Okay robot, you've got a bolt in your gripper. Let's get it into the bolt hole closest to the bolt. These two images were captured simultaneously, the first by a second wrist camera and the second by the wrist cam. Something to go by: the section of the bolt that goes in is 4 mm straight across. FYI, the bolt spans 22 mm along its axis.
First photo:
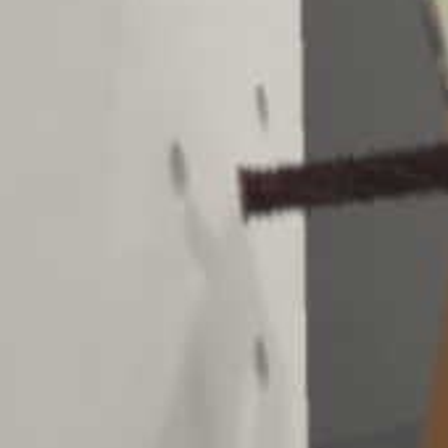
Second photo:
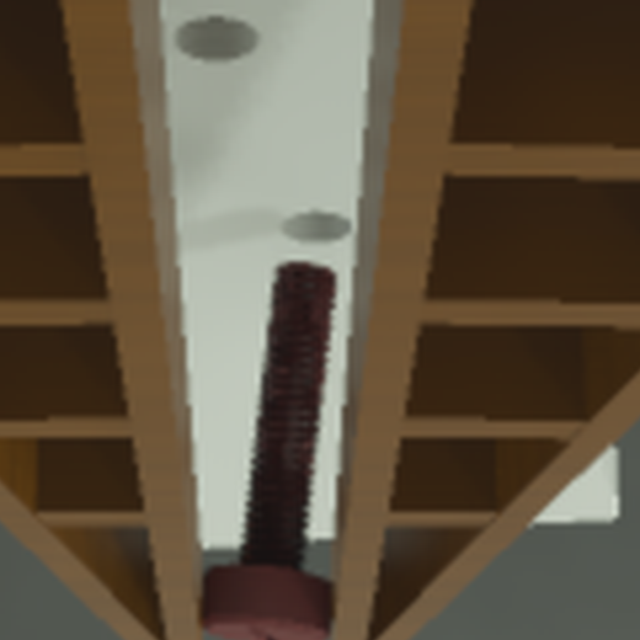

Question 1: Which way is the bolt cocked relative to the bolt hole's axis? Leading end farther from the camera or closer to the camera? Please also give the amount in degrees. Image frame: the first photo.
8° closer

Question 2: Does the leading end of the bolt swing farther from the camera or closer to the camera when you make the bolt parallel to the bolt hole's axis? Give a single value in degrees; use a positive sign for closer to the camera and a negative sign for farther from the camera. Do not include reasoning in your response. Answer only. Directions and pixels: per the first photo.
-8

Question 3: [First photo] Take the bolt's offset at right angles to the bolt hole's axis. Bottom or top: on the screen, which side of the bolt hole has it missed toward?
bottom

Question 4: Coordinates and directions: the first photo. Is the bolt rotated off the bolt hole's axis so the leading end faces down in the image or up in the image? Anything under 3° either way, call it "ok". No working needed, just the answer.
ok

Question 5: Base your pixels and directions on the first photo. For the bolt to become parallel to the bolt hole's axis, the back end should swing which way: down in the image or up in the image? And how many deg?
2° up
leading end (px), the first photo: [240, 194]
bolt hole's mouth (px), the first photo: [179, 176]
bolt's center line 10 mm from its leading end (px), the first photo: [398, 173]
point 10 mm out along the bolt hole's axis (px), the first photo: [334, 150]
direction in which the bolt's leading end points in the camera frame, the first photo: [-0.99, 0.11, -0.10]
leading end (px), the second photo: [306, 272]
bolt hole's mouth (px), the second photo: [316, 227]
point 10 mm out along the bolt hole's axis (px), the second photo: [318, 378]
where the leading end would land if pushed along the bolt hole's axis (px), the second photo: [306, 213]
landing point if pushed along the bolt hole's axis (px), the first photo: [178, 204]

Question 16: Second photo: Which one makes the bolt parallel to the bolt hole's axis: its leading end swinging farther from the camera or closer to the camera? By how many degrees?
5° farther

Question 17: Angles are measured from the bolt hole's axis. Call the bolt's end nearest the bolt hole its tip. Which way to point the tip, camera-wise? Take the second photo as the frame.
Away from the camera.
